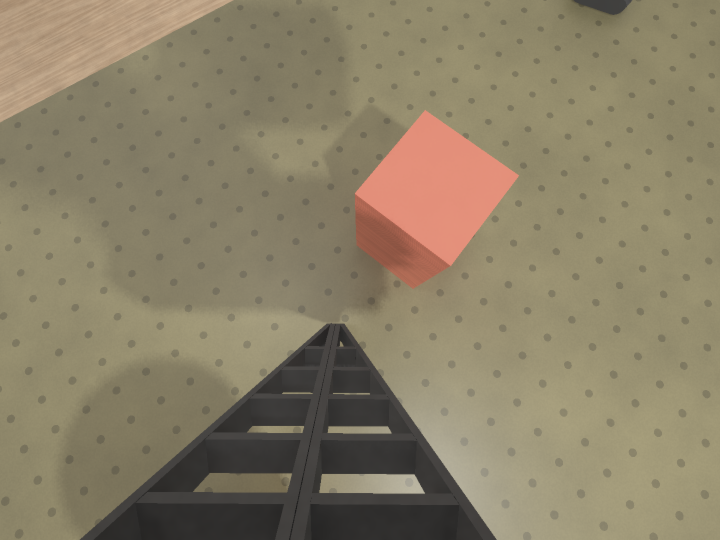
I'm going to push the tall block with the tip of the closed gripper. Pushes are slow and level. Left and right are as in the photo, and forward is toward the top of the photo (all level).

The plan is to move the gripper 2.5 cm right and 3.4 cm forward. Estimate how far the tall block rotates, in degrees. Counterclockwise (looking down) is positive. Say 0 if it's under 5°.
0

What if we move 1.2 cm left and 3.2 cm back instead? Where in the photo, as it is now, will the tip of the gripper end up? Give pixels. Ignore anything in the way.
(304, 409)

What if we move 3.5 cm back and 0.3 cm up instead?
(334, 419)
